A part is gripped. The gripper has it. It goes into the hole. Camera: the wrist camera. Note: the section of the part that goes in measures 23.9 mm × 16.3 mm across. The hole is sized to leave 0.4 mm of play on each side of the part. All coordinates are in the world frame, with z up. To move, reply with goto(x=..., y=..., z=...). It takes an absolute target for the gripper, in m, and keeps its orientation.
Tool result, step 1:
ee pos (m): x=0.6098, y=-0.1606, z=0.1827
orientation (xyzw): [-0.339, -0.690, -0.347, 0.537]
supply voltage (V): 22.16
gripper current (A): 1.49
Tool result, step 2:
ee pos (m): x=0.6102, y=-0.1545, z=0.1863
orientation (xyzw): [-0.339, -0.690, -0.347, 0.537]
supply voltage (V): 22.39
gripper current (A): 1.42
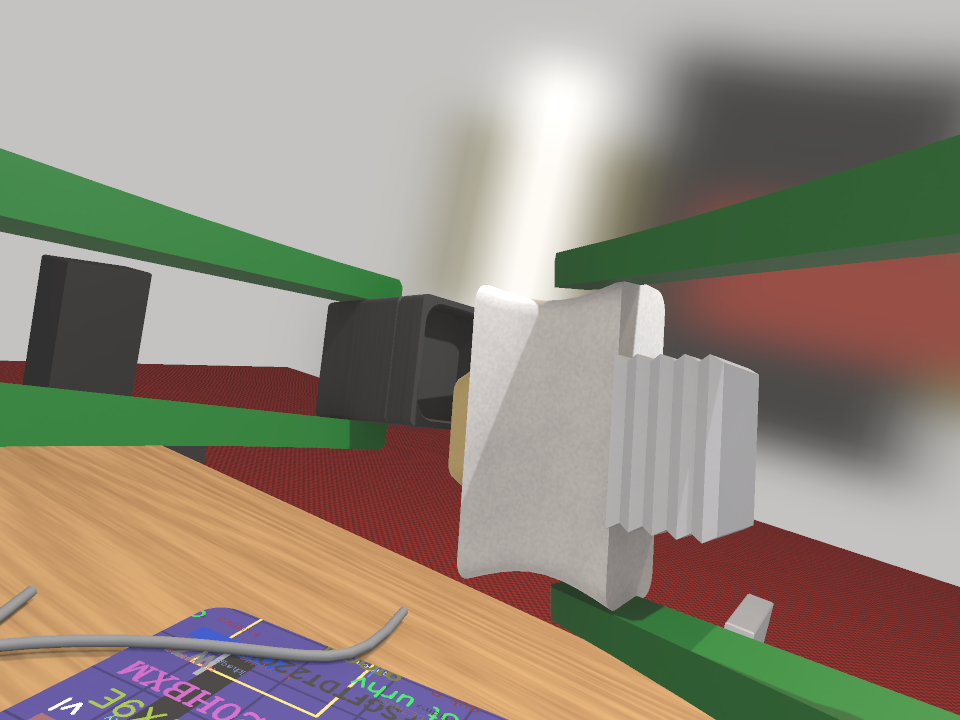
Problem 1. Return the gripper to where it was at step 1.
goto(x=0.6098, y=-0.1606, z=0.1827)
